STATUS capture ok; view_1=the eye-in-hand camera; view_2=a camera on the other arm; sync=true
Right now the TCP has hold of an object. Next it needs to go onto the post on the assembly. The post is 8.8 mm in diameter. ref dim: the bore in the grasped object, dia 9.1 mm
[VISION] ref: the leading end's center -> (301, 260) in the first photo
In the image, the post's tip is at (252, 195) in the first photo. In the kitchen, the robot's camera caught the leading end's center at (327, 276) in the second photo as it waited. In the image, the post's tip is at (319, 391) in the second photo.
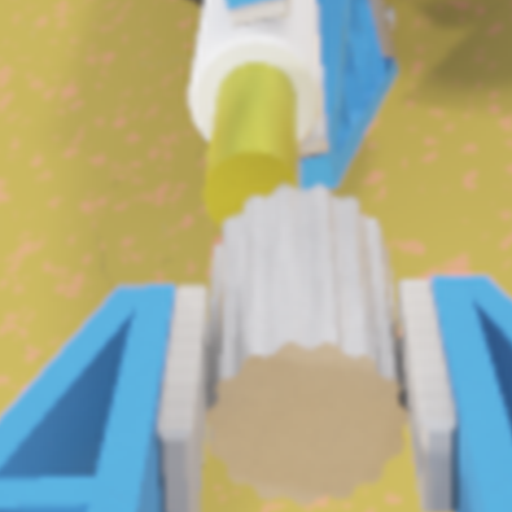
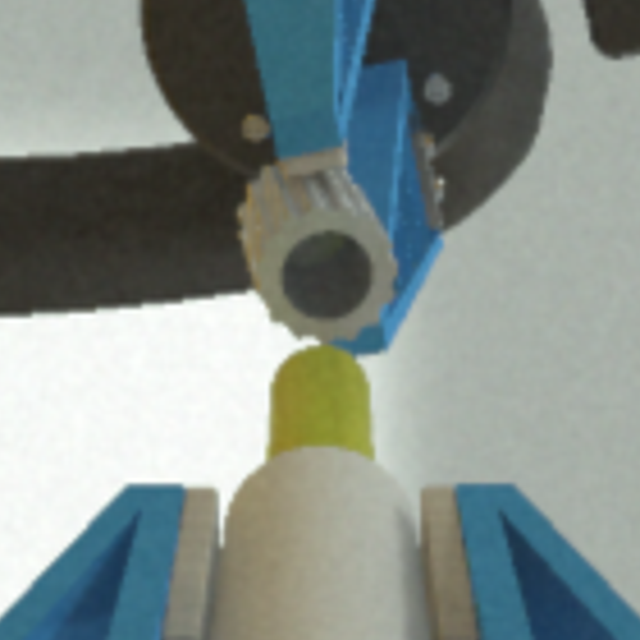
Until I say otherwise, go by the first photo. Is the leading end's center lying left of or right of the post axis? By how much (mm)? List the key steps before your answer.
Leading end at (301, 260), post at (252, 195)
Gap along the axis ≈ 17.0 mm
Pushed straight on, it lands at (298, 177)
Its miss has a component of 46.7 px right
Scale that way ≈ 10.95 px/mm
Offset = 46.7 / 10.95 = 4.3 mm
Answer: Right, 4.3 mm
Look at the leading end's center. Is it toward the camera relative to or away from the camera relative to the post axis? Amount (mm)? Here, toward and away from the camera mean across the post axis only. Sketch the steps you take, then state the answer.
The first photo: leading end at (301, 260), post at (252, 195)
The second photo: leading end at (327, 276), post at (319, 391)
Let g be the gap along the axis, d the offset away from the first photo's camera, and s the offset to the right in the first photo
s ≈ 4.3 mm
In the first photo it looks 5.0 mm out along the axis: 0.4 g + 0.91 d - 0.03 s = 5.0
In the second photo it looks 11.0 mm out along the axis: 0.4 g - 0.23 d + 0.89 s = 11.0
Solving: g = 16.9 mm, d = -1.8 mm
Answer: Toward, 1.8 mm
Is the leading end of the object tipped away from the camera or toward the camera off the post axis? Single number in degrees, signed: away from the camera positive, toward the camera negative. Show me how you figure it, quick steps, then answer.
If it were straight, the object would be seen about 26° from end-on
It's seen about 34° from end-on
Its tail end leans 34 - 26 = 8° away from the camera, so its leading end points toward the camera
Answer: -8
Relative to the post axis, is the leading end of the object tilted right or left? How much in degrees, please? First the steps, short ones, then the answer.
Leading end at (301, 260)
20 mm back along its center line: (307, 424)
If it were straight, that would be at (304, 391)
The difference has a component of 3.1 px right
At about 14.57 px/mm, that's 3.1 / 14.57 = 0.2 mm
Its tail end leans asin(0.2 / 20) = 1° that way, so its leading end points left
Answer: Left, 1°
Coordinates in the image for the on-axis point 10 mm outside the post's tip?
(249, 243)
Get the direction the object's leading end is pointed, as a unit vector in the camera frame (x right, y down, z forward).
[-0.03, -0.40, 0.92]
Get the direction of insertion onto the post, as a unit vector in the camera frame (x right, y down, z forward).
[-0.03, -0.27, 0.96]
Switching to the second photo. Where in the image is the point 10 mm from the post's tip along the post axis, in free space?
(319, 347)
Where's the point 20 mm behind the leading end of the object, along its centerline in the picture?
(302, 218)
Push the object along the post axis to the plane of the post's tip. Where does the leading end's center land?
(328, 342)
